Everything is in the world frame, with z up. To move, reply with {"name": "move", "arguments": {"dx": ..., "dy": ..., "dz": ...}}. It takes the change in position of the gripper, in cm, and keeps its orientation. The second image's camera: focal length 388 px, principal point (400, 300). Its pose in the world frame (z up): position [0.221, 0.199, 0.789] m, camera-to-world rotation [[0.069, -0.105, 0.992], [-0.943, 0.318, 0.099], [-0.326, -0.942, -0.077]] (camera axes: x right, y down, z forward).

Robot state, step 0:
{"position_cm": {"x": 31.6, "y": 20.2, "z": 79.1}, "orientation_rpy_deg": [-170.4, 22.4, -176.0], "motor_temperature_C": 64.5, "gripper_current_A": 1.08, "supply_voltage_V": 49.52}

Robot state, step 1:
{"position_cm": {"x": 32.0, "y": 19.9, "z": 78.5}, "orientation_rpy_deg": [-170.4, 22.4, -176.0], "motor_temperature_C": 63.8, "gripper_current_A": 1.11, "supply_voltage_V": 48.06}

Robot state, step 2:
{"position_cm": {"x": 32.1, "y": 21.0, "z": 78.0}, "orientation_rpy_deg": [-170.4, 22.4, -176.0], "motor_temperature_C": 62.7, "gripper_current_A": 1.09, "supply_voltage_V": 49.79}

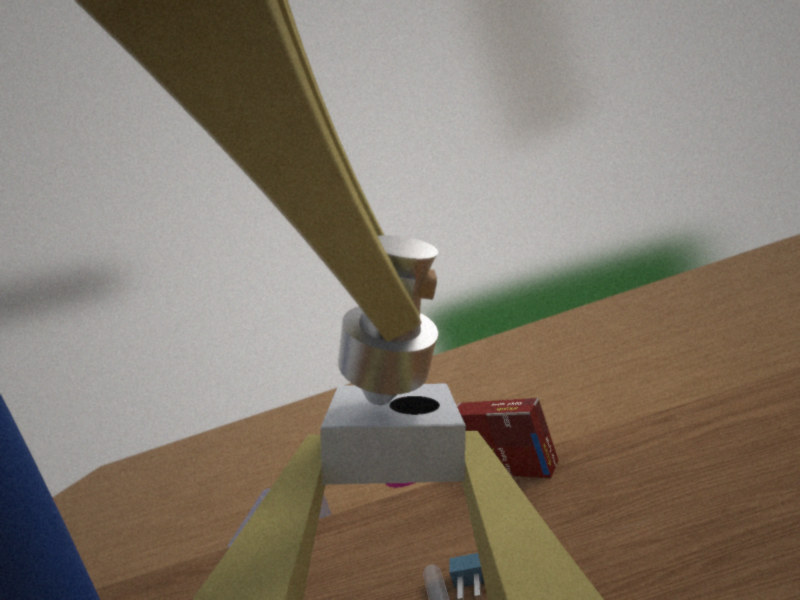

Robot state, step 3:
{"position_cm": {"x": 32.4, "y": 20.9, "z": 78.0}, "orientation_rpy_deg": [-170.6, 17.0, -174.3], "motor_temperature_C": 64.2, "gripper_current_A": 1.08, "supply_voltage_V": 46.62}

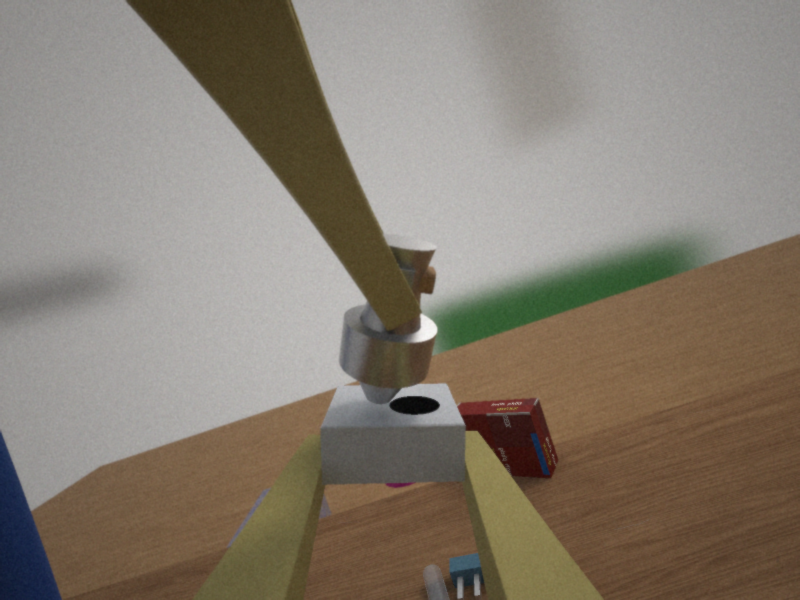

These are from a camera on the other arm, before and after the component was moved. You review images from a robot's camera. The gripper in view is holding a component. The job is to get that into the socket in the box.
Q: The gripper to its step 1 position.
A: {"name": "move", "arguments": {"dx": -0.4, "dy": -1.0, "dz": 0.5}}
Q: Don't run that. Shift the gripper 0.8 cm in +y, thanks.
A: {"name": "move", "arguments": {"dx": 0.0, "dy": 0.8, "dz": 0.0}}
